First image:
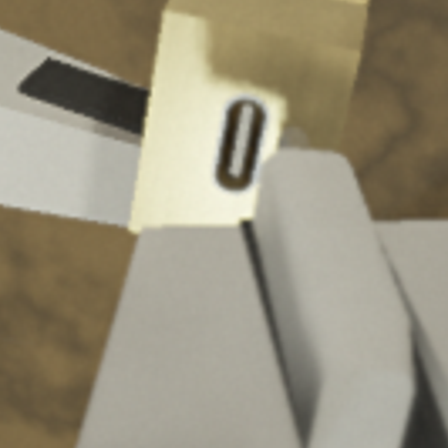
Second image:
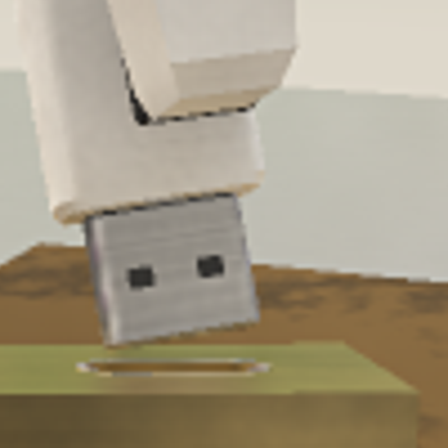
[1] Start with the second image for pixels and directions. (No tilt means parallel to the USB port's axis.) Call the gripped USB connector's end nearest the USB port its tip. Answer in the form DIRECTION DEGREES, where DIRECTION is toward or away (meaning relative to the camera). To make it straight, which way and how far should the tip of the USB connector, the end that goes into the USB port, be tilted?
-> away 11

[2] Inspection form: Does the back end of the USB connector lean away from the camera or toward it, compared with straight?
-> The back end leans 11° away from the camera.

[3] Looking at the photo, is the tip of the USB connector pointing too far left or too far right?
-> It's pointing too far right.

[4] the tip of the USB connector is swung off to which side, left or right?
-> right

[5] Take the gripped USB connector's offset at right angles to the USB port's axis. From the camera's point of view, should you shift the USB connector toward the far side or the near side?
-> The near side
